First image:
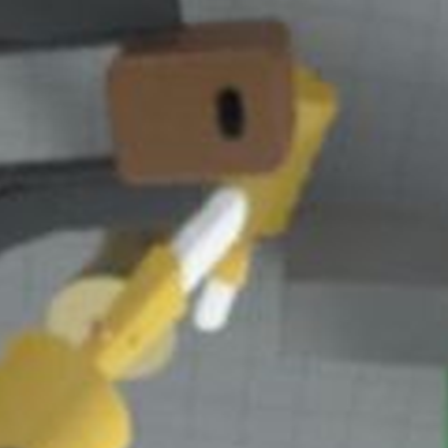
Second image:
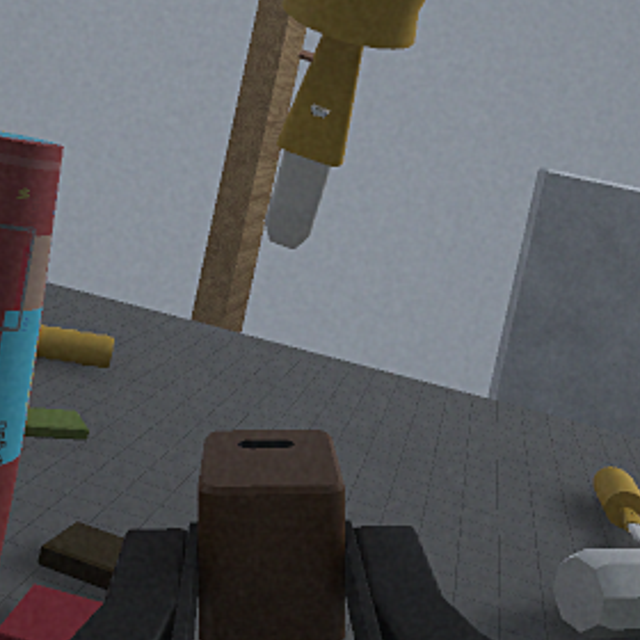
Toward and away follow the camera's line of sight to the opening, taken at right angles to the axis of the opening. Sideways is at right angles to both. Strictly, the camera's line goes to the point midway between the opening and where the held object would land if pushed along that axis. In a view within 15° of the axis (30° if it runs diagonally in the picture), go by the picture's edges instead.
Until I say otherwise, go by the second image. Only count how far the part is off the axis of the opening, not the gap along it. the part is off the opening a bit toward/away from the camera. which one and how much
away, 3.4 mm
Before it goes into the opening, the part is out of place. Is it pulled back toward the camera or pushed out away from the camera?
Pushed out
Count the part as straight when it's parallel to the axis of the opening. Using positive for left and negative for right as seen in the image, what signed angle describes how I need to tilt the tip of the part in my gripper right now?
-13.9°
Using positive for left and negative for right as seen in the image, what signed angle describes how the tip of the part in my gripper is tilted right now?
13.9°
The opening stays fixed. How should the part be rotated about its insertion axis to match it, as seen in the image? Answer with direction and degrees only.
counterclockwise 13.5 degrees
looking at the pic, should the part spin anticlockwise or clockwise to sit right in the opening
anticlockwise
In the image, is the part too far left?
No
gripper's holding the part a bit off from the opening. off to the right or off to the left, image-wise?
to the right
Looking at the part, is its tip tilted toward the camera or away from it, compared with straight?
away
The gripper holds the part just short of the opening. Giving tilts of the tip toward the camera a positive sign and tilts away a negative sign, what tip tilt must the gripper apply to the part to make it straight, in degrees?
+26.8°
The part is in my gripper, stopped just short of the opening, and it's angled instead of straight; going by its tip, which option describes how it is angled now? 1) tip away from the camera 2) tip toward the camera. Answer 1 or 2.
1
